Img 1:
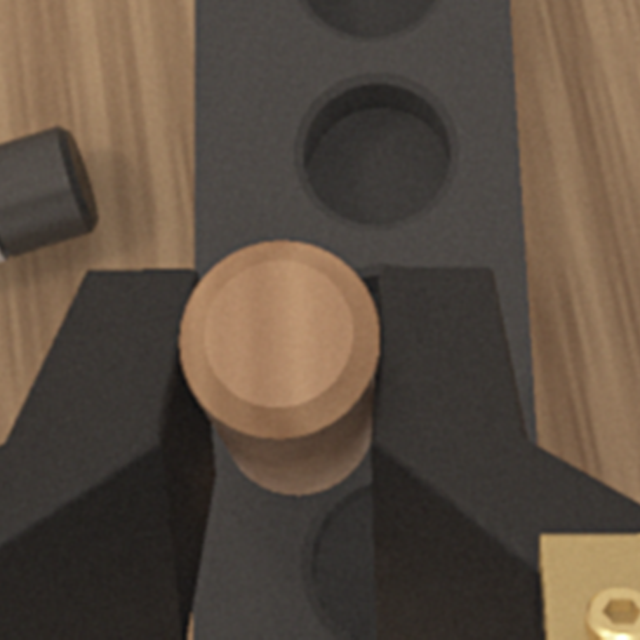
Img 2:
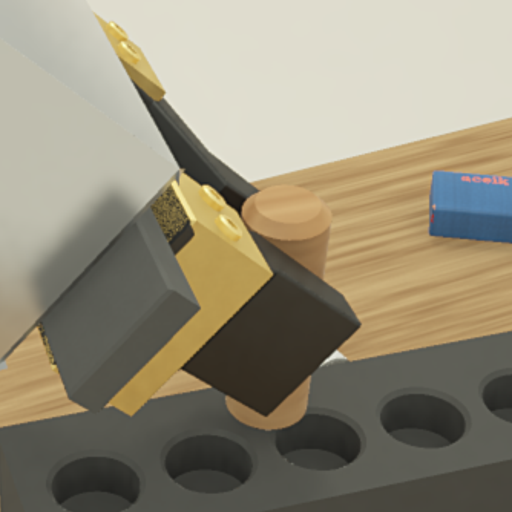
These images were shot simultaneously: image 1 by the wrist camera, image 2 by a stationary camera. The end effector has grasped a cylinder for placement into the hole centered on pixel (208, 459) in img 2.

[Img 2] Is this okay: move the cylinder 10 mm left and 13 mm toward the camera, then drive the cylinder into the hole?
Not yet. Tilt the cylinder's top 3° away from the camera, pivoting on its tip. Then make that move, and slide it straight in.
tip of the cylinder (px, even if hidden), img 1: x=299, y=420
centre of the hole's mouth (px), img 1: x=390, y=562
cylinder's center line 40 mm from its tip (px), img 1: x=282, y=348
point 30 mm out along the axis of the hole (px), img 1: x=378, y=540
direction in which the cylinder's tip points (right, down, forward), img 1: [-0.06, 0.33, 0.94]
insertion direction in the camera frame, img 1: [-0.01, 0.33, 0.94]
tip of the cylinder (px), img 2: x=265, y=409
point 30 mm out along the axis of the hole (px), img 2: x=215, y=327
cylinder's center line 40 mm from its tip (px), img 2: x=284, y=235
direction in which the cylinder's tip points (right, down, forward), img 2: [-0.01, 0.76, 0.65]
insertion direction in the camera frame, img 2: [0.00, 0.79, 0.61]
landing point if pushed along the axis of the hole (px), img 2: x=264, y=416
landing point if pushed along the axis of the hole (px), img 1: x=300, y=422
